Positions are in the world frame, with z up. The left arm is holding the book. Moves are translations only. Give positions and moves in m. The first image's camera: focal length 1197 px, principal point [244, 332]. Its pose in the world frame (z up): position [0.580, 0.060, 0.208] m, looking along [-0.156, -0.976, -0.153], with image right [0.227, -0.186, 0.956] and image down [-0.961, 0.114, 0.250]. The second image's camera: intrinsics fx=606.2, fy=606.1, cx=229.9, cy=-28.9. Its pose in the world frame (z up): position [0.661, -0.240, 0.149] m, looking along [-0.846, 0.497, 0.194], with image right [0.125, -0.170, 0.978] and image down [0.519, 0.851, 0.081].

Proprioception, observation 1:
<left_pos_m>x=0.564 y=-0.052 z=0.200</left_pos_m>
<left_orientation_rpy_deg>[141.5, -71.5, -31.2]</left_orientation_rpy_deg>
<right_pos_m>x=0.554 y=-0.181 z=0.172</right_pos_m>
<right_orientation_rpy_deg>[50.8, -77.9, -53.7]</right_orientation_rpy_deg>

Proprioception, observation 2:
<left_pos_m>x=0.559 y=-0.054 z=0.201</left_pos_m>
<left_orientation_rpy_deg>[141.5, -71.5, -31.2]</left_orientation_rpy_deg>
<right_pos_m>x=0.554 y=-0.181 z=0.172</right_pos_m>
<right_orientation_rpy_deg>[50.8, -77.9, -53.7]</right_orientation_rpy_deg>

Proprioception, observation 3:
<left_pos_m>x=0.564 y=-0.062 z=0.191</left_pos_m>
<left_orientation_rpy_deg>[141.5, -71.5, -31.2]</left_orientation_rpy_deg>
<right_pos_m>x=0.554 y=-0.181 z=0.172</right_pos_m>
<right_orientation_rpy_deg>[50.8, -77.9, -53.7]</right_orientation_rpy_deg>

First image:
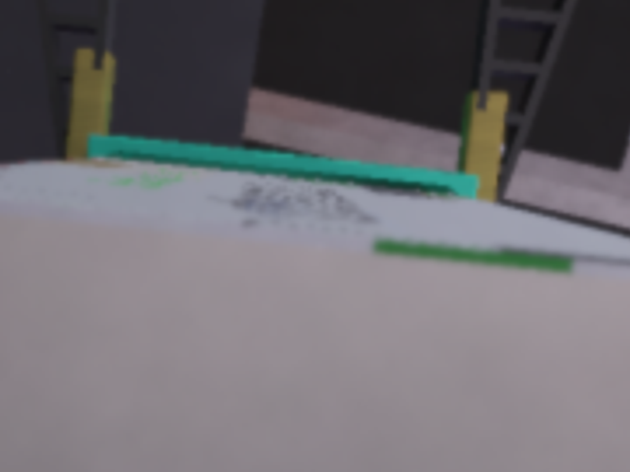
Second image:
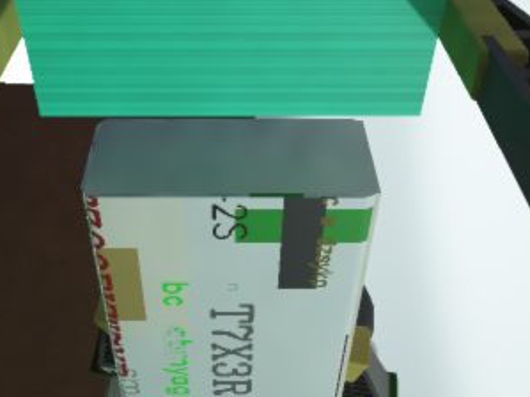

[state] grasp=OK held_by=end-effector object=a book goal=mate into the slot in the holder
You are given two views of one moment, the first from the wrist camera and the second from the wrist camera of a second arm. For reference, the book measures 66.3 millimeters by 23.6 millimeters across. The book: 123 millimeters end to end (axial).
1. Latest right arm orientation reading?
[50.8, -77.9, -53.7]
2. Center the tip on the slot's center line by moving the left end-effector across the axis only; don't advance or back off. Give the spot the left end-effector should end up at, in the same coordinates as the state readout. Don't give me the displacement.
x=0.564 y=-0.062 z=0.191
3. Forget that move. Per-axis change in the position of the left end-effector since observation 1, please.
x=0.000 y=-0.010 z=-0.009
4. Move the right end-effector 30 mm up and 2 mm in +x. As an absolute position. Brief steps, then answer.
Now at x=0.554 y=-0.181 z=0.172
Move by x=0.002 y=0.000 z=0.030
x: 0.554 + 0.002 = 0.556
y: -0.181 + 0.000 = -0.181
z: 0.172 + 0.030 = 0.202
Final answer: x=0.556 y=-0.181 z=0.202
